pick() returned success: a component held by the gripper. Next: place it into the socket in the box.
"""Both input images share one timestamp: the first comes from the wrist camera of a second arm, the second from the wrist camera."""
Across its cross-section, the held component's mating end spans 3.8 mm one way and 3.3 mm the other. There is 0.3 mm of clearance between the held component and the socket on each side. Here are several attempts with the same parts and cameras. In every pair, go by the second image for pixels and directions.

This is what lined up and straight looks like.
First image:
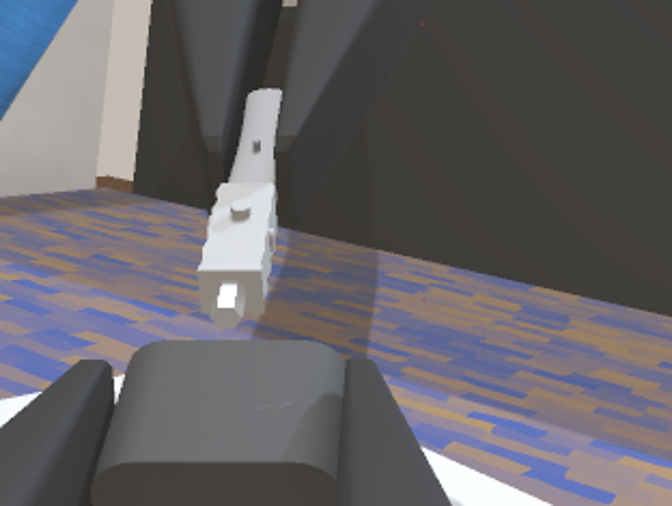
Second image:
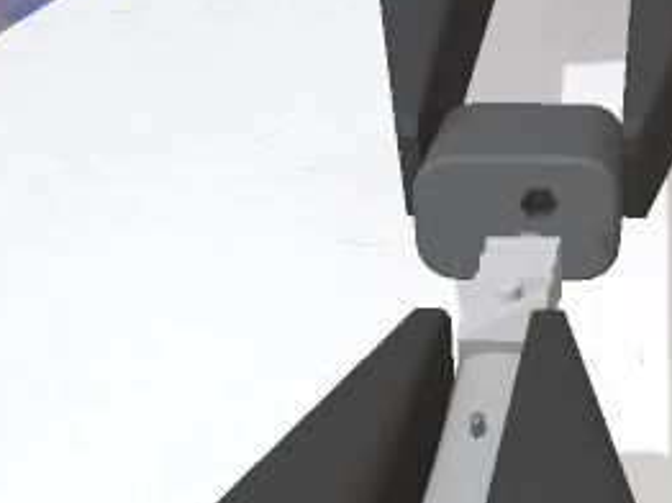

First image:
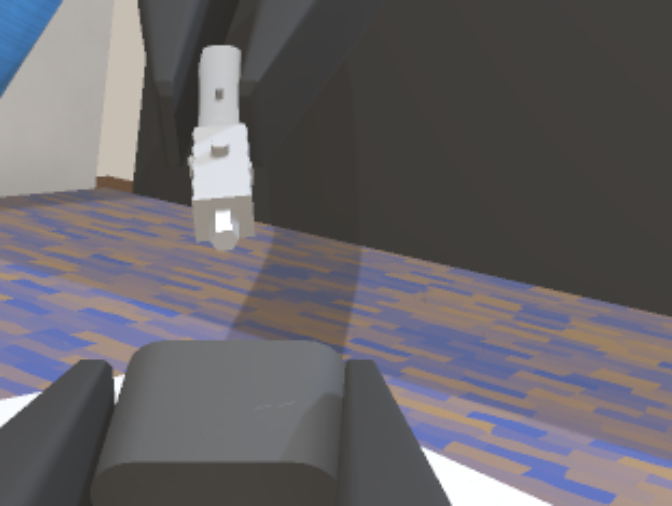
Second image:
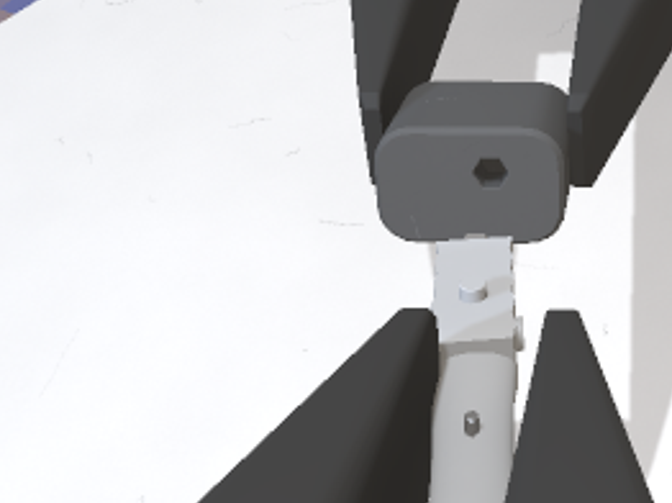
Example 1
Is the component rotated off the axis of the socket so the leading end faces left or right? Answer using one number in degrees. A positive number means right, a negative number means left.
-8
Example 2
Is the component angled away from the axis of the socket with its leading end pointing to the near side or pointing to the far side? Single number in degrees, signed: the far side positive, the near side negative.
3

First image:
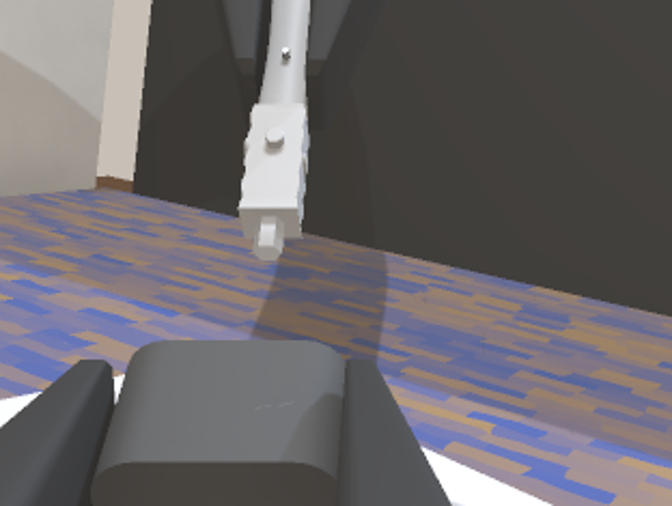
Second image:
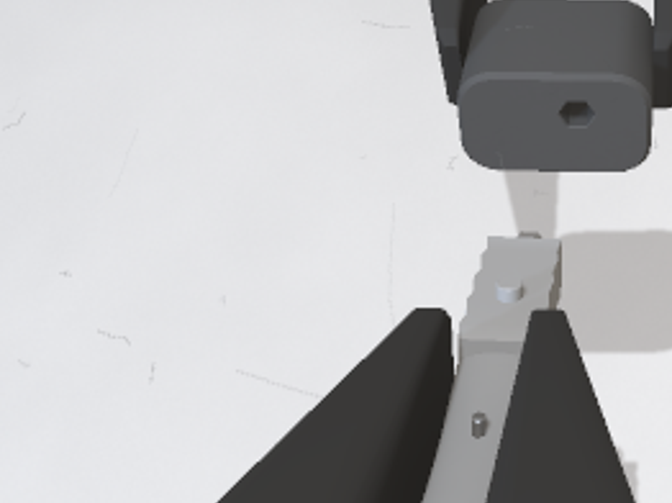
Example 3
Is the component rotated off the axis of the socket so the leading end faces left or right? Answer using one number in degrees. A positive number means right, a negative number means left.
3
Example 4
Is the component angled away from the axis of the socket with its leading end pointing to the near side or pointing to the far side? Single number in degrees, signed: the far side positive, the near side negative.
17

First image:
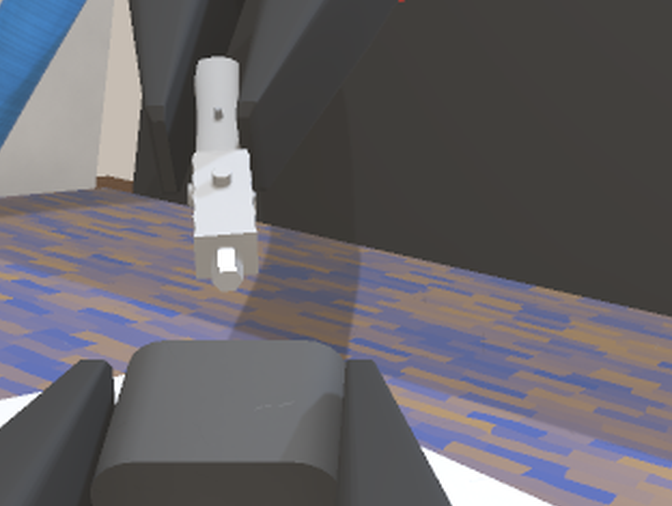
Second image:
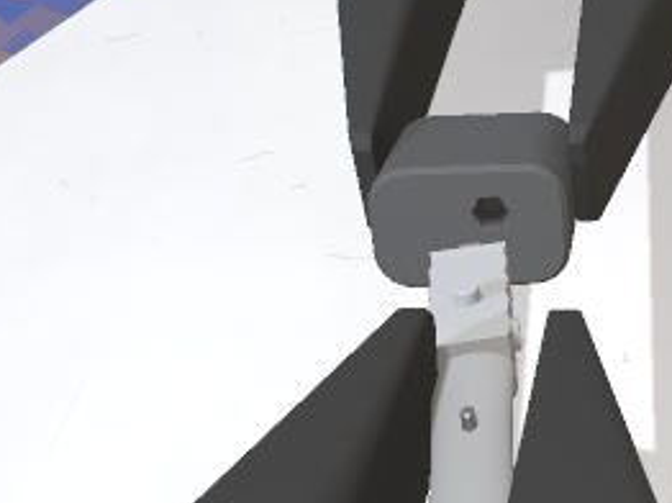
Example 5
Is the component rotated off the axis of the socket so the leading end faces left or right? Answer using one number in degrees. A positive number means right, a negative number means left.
-8
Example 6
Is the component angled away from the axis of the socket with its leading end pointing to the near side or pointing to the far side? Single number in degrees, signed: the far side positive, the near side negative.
6
